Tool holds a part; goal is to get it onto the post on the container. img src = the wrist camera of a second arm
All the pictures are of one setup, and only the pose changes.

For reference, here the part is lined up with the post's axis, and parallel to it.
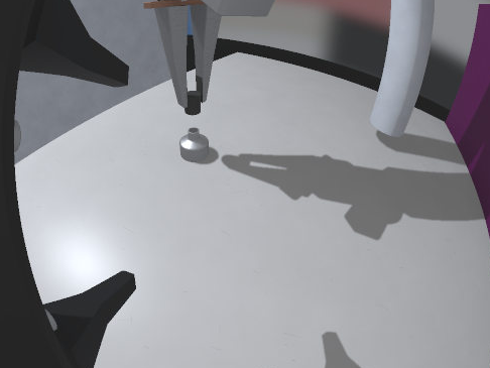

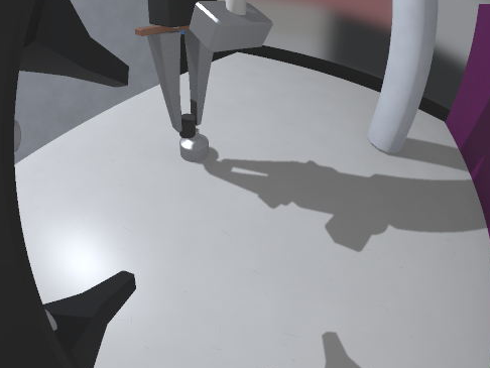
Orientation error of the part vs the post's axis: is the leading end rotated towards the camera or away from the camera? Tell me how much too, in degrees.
Away, 2 deg

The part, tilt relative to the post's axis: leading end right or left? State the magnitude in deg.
0 deg
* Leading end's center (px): (187, 134)
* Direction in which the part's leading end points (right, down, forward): [0.01, 0.77, 0.64]

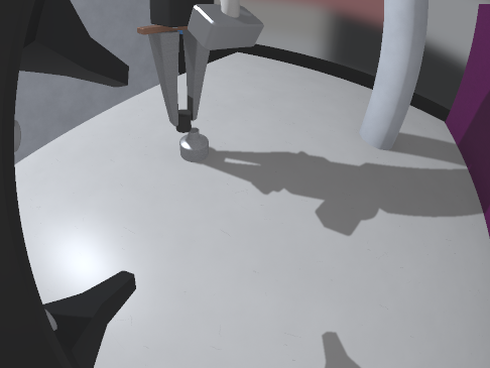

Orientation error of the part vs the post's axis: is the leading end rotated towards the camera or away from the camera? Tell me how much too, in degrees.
0 deg

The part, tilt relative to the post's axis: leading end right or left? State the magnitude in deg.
Left, 2 deg
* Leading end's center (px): (183, 128)
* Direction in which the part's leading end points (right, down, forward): [-0.01, 0.80, 0.60]

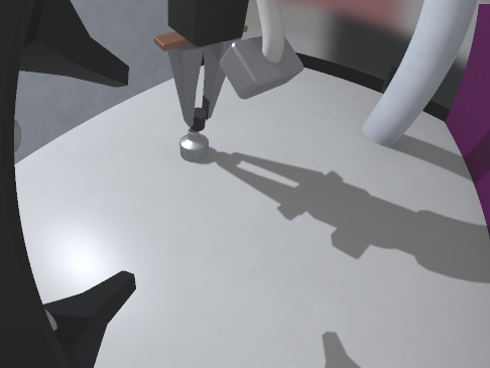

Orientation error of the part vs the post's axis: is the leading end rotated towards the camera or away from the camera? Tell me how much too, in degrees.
Away, 17 deg

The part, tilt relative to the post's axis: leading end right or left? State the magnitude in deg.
Left, 4 deg
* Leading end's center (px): (197, 125)
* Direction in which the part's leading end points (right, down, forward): [-0.06, 0.59, 0.81]
